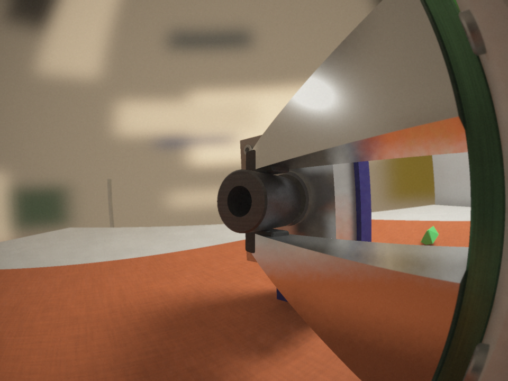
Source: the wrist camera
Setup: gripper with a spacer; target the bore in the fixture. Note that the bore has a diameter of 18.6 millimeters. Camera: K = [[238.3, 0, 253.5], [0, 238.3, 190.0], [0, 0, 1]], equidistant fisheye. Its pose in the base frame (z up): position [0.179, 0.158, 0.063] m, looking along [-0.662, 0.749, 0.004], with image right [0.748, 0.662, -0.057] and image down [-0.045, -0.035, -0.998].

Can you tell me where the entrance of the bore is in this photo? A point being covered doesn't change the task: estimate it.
(284, 198)
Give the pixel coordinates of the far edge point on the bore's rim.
(265, 200)
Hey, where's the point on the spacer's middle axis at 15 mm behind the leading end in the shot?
(254, 201)
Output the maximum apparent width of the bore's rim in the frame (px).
49
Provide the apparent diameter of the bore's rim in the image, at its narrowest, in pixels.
40
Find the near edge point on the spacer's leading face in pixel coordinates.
(301, 199)
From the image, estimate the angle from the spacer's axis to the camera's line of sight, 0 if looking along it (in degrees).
29
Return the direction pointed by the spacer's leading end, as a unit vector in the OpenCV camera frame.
[0.57, 0.04, 0.82]
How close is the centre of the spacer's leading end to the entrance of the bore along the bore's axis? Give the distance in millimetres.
4.9 mm
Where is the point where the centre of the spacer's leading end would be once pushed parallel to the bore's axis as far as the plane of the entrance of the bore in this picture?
(285, 200)
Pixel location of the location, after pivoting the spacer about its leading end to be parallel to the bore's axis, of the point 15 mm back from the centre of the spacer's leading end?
(250, 204)
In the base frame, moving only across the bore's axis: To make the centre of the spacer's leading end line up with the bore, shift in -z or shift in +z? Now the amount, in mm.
0.8 mm +z
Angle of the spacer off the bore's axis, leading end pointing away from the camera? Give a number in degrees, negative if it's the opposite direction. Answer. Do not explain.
7
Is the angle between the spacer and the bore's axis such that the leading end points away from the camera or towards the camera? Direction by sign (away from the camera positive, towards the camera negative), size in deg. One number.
7
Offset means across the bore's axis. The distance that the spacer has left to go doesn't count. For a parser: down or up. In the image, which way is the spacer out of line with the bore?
down
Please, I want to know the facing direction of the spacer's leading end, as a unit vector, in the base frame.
[-0.11, 0.99, -0.07]
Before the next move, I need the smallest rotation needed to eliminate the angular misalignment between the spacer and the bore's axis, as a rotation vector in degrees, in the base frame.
[4, 0, -7]
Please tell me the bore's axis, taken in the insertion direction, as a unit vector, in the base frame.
[0.00, 1.00, 0.00]
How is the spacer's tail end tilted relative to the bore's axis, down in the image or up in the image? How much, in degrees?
4 degrees up
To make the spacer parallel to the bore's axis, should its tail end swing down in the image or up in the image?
Down
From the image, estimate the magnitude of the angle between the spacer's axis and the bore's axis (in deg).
8
